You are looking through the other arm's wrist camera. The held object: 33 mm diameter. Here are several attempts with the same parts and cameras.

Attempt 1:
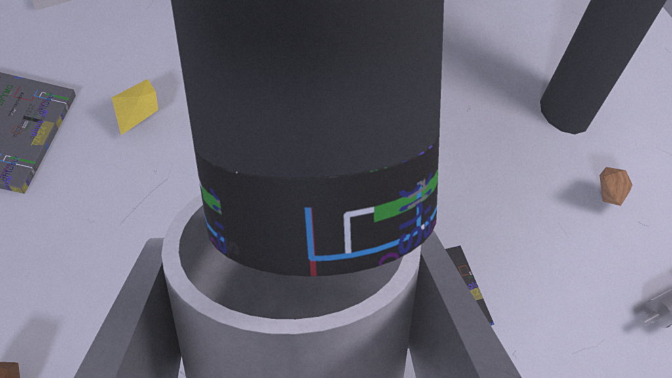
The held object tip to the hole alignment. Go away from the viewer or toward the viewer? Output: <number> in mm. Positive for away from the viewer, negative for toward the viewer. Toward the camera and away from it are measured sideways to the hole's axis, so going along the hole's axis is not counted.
2.9
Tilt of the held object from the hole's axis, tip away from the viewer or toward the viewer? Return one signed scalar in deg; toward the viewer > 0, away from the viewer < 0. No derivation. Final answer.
10
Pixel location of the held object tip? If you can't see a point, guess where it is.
[322, 215]
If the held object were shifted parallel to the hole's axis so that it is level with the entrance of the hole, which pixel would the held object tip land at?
[321, 246]

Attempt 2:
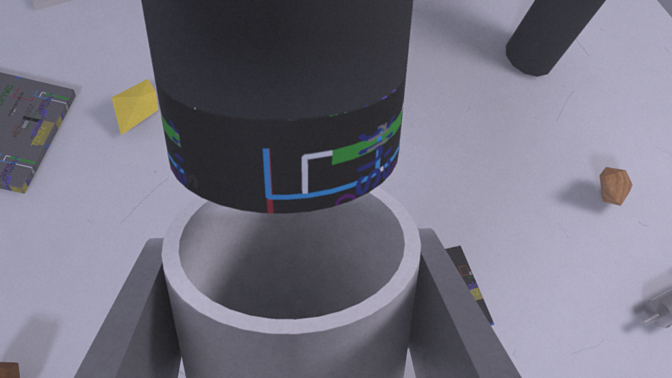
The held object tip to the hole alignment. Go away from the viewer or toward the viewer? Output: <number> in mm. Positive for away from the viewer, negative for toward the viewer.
-3.1
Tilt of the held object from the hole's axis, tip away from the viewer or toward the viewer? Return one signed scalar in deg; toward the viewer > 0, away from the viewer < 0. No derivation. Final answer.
0
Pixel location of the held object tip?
[285, 147]
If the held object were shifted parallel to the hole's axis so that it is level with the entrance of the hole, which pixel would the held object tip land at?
[288, 223]

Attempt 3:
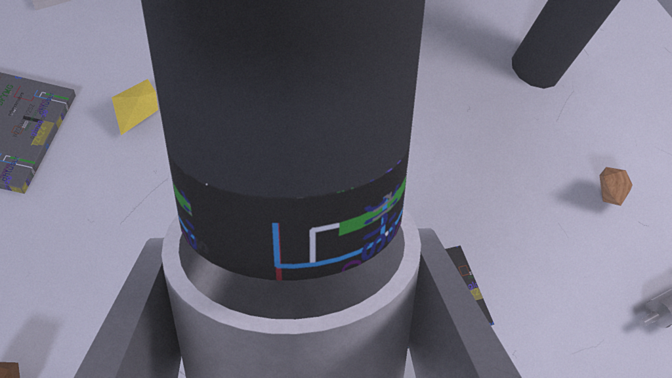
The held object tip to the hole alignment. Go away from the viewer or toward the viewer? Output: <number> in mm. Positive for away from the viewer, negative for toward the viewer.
0.0
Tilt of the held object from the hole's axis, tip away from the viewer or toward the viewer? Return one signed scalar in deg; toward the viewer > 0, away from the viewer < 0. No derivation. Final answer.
0
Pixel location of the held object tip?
[292, 205]
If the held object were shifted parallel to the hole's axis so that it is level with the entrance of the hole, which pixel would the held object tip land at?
[293, 235]

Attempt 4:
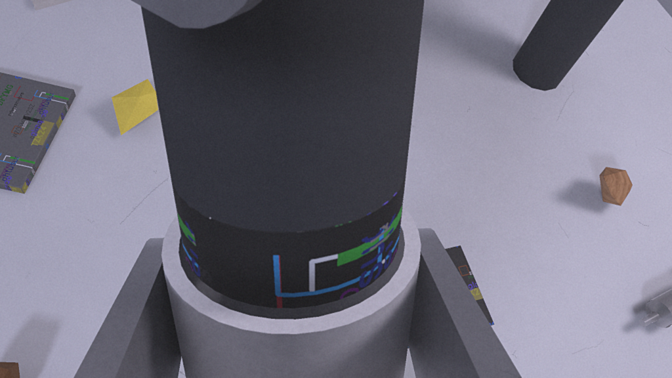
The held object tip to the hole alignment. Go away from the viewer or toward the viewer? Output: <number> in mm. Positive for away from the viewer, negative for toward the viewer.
0.0
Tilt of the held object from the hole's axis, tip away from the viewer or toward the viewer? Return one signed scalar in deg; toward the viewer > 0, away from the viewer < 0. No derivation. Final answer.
0
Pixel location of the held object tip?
[292, 231]
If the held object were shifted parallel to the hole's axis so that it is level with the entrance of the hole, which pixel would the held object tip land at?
[292, 235]
